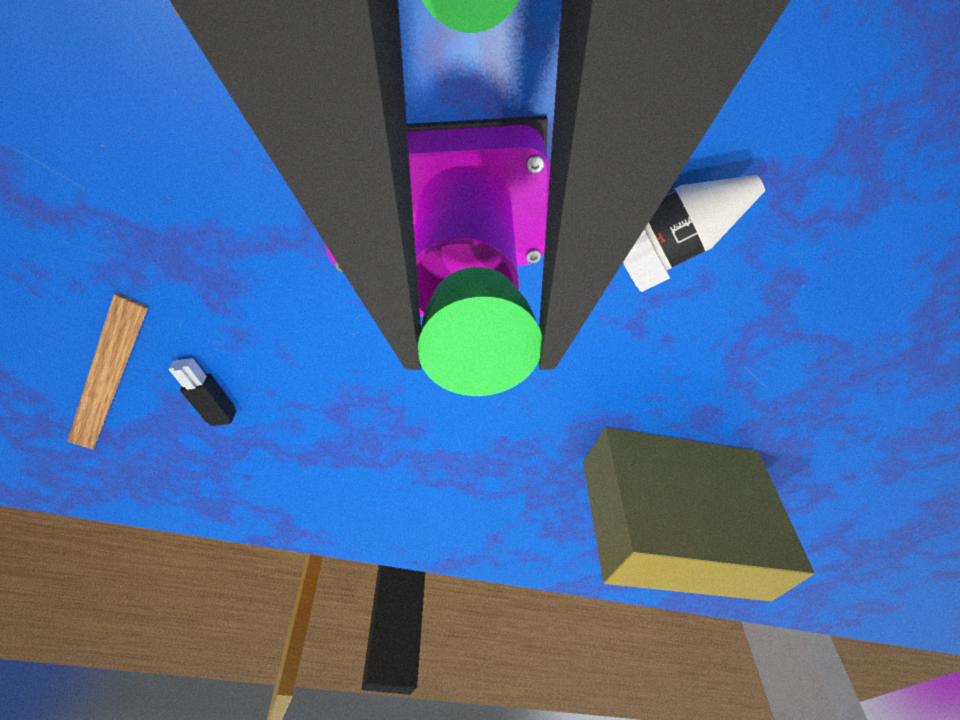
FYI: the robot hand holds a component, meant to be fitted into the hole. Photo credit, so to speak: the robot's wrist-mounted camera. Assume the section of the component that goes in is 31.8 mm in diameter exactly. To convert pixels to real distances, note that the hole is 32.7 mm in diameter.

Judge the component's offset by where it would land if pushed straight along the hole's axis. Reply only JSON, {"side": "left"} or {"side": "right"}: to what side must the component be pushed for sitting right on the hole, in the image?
{"side": "left"}
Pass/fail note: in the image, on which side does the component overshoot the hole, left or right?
Right
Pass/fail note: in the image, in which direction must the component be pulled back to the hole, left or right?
Left
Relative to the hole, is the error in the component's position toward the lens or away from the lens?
Toward the lens
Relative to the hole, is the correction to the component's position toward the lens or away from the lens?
Away from the lens
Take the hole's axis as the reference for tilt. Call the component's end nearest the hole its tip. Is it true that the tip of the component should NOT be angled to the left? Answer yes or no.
yes
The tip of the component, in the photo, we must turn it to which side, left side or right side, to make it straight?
right
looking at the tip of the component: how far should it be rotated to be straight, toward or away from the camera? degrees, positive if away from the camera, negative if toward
-5°
